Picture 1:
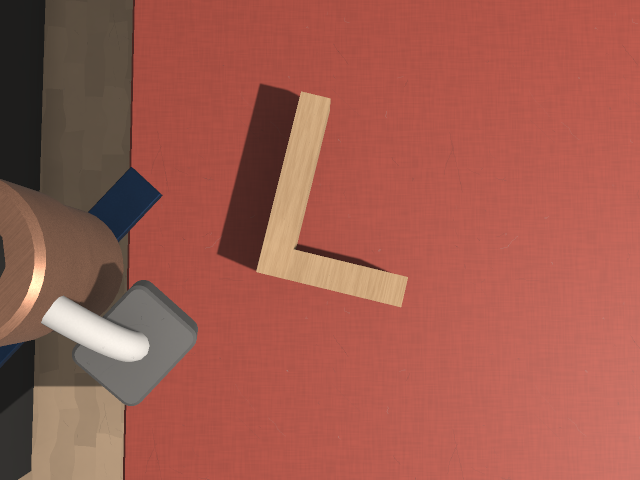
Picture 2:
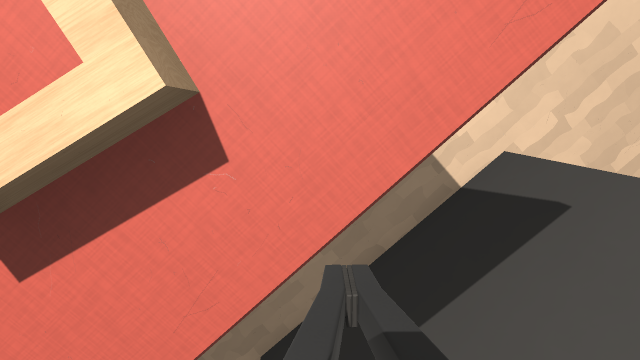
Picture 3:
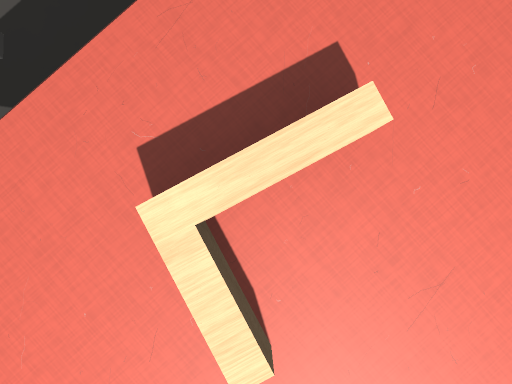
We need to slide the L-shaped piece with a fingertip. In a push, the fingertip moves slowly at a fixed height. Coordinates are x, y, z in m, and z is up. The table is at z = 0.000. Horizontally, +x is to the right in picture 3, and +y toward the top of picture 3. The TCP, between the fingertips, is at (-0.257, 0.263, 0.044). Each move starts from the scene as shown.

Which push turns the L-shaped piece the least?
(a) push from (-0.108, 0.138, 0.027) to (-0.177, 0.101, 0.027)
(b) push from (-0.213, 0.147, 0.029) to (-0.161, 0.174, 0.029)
(b)

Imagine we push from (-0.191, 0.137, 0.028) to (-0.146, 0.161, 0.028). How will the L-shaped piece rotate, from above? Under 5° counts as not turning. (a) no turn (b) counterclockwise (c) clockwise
b

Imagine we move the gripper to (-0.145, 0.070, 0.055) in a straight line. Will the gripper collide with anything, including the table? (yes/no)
no

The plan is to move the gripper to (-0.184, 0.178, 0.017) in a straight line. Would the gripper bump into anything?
Yes.

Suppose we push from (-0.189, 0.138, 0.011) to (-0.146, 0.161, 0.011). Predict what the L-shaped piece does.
It slides, and turns counterclockwise by about 15° (seen from above).

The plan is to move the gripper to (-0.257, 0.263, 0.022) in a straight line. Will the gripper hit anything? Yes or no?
No

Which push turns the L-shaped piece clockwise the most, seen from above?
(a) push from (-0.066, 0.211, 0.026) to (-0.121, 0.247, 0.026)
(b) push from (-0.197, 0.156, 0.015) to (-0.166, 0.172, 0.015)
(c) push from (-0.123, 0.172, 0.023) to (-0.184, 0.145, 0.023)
(c)

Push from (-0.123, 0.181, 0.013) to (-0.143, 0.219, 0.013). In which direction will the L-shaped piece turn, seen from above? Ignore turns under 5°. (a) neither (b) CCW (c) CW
b

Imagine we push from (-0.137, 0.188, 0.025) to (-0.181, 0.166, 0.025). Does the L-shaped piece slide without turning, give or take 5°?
Yes.

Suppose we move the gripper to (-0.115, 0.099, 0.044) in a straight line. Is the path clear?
Yes
